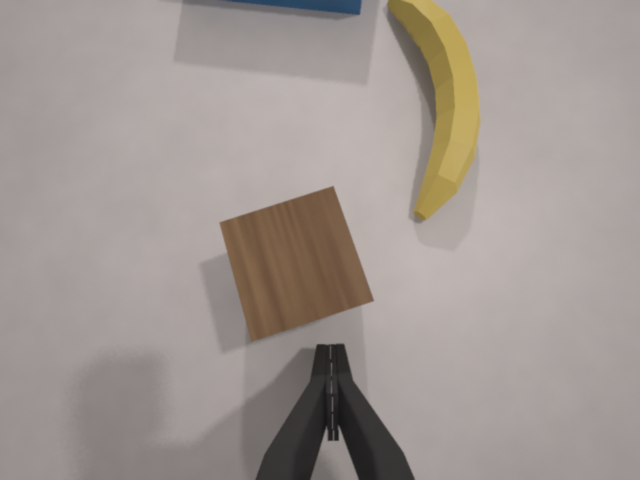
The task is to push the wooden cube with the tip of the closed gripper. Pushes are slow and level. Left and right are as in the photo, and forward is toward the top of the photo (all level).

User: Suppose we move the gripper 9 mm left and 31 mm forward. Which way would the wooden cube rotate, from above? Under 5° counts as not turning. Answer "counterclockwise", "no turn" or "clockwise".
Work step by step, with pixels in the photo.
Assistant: The push goes from [331, 363] to [313, 304].
In the photo, it goes mostly up.
The center of mass is at [300, 267].
The push's line passes through the center of mass.
Pushing up, through the center of mass, slides it with almost no turn.
Answer: no turn
